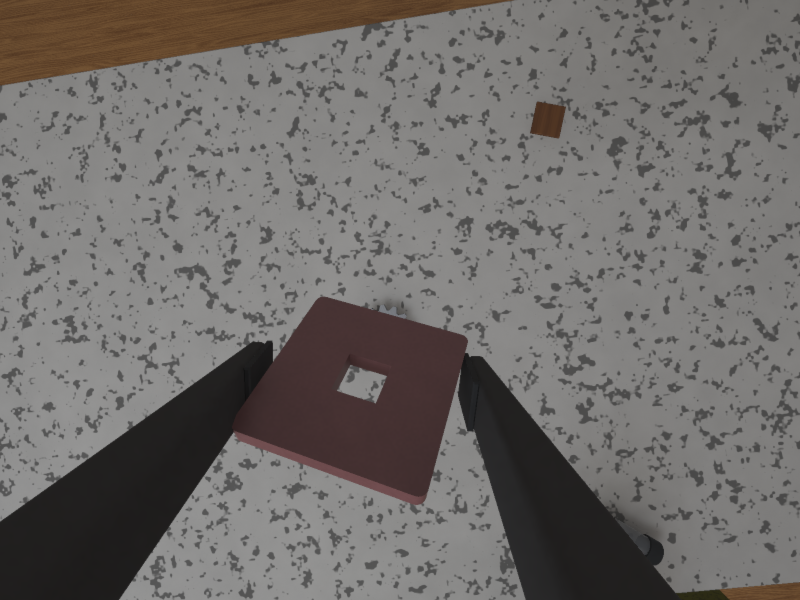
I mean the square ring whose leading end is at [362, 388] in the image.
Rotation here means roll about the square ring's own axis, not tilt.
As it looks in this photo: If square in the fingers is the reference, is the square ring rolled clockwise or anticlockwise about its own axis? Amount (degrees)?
16.1° clockwise

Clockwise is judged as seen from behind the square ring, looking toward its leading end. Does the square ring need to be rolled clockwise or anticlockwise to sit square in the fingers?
Anticlockwise

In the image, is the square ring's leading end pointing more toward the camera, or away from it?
Away

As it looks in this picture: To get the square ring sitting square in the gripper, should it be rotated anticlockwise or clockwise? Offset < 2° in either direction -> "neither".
Anticlockwise
